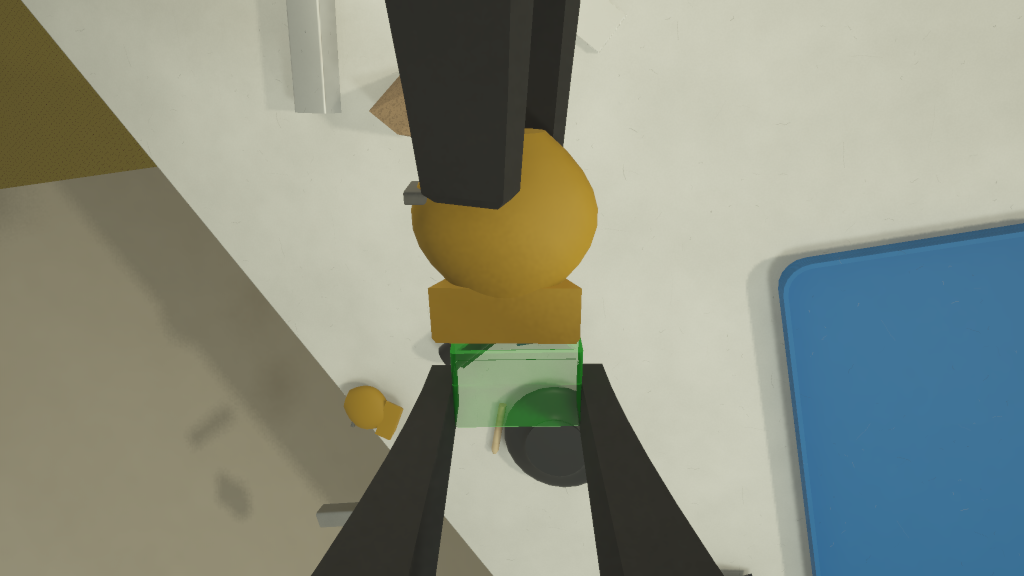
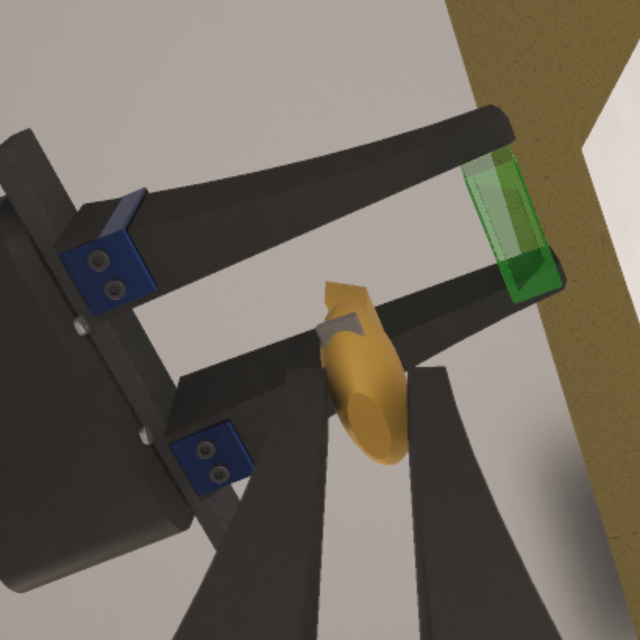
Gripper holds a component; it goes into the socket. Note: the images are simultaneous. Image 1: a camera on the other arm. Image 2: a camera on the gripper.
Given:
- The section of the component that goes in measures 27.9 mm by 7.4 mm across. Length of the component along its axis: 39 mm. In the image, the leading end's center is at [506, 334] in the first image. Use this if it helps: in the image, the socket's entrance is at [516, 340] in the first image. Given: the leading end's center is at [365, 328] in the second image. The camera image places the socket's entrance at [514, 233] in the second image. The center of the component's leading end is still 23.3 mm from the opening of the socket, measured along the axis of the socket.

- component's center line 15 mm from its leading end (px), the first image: [505, 262]
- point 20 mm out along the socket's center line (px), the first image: [515, 271]
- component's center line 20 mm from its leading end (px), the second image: [367, 374]
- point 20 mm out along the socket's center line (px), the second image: [528, 268]
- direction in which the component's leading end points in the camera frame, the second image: [-0.03, -0.37, 0.93]
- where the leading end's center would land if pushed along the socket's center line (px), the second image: [365, 283]
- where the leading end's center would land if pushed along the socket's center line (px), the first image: [508, 430]

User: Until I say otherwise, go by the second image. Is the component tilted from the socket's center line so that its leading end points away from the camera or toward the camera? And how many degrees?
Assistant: 0°

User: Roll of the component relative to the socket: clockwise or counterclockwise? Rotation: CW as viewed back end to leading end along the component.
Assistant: clockwise

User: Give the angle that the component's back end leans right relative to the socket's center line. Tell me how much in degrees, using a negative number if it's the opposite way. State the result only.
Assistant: 1

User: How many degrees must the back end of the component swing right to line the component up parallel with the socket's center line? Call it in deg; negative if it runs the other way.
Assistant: -1

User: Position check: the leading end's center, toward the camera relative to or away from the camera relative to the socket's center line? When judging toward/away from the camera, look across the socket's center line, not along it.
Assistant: away

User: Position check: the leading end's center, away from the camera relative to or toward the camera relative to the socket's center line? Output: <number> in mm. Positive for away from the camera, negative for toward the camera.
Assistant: 6
